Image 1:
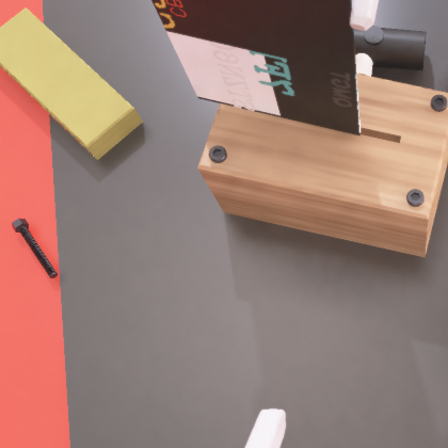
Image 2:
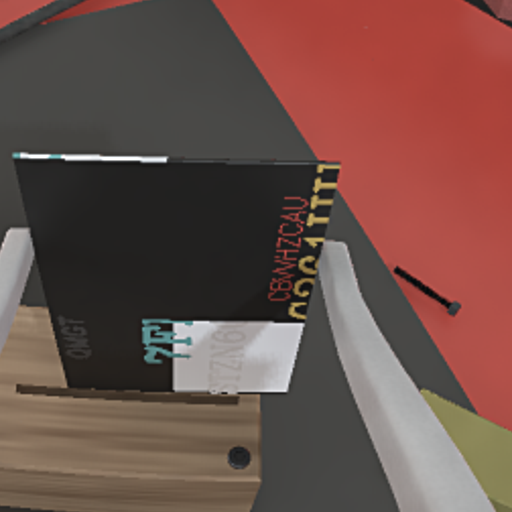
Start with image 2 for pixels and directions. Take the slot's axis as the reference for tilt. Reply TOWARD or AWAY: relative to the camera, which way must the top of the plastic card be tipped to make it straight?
TOWARD
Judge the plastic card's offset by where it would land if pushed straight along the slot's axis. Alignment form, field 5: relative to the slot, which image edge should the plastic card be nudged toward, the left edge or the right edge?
Left edge
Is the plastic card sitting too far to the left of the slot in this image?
No
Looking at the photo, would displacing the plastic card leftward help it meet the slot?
Yes
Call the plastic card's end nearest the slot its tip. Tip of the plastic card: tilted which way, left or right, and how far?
2° to the right
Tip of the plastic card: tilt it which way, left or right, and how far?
2° to the left
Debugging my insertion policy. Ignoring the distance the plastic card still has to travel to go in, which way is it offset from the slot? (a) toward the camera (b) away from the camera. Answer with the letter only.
b
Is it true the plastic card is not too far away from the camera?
No
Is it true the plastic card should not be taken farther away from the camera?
Yes
